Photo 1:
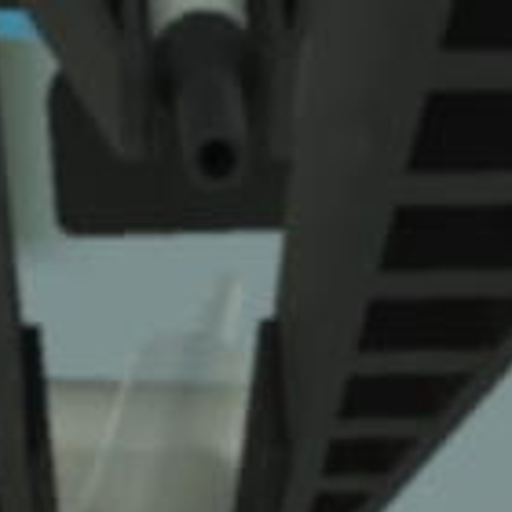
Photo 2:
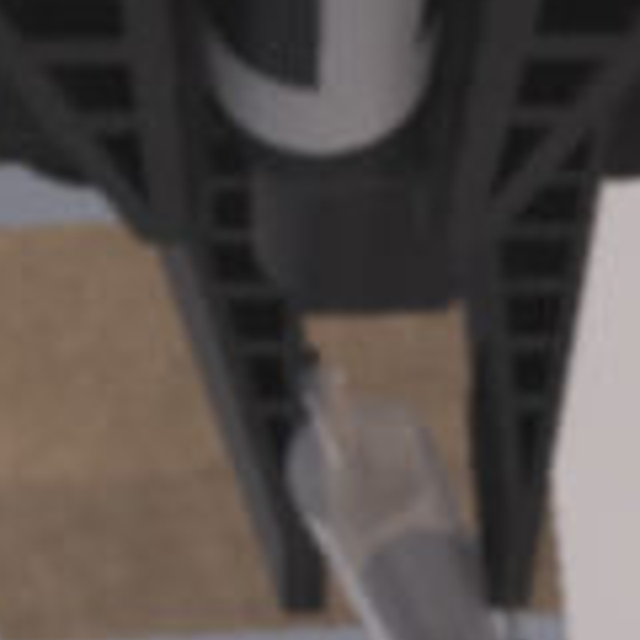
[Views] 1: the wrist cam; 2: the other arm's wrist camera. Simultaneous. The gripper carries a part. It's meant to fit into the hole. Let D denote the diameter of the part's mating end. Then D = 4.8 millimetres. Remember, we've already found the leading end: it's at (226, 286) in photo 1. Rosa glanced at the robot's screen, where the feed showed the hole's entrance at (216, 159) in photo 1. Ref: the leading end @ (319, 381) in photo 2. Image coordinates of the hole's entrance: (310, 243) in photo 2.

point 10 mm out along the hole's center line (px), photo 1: (222, 196)
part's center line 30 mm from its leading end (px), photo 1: (173, 467)
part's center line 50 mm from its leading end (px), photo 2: (420, 585)
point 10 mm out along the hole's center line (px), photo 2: (307, 295)
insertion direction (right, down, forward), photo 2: [0.02, -0.26, -0.96]
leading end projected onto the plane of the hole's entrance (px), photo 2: (330, 207)
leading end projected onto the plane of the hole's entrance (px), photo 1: (204, 135)
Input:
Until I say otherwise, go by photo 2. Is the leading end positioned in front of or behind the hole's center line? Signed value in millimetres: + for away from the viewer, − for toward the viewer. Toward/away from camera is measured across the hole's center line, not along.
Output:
3.4
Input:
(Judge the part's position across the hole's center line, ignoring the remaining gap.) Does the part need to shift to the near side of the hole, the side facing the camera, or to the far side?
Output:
near
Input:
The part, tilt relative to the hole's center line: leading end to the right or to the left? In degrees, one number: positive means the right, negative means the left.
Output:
-16
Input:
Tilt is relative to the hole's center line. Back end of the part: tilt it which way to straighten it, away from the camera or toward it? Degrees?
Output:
Away from the camera, 8°
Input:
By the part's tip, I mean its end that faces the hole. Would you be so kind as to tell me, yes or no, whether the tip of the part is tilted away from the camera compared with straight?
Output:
Yes
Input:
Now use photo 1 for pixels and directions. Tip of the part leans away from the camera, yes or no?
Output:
No
